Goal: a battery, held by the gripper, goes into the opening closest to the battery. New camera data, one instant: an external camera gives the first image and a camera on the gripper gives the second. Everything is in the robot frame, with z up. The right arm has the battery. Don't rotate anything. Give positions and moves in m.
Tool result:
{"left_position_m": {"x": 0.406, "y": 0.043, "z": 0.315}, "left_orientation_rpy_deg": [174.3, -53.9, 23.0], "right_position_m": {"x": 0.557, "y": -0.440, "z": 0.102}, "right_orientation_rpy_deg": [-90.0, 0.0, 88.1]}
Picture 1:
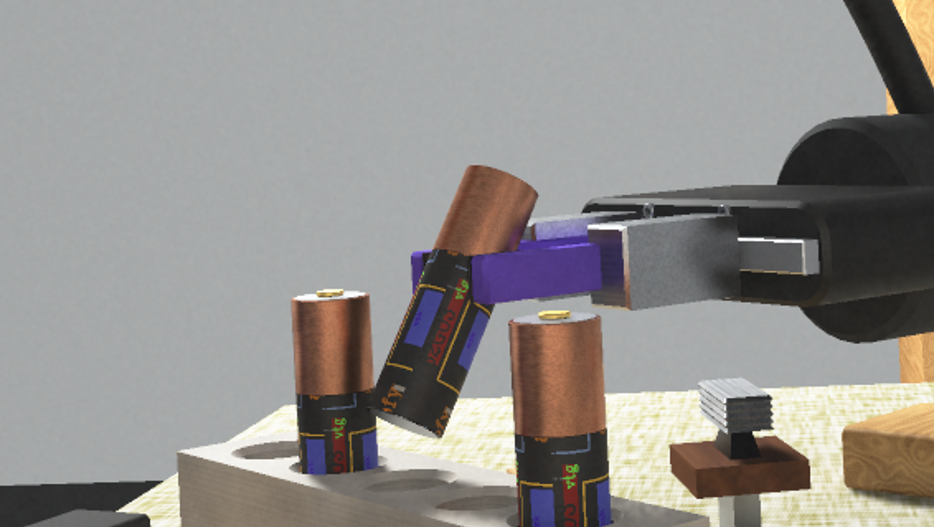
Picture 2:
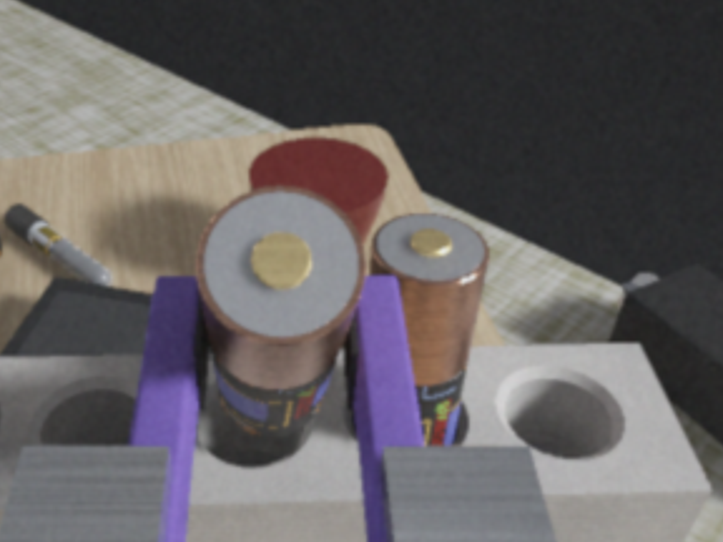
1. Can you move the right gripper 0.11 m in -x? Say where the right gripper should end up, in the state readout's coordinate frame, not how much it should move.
{"x": 0.447, "y": -0.440, "z": 0.102}
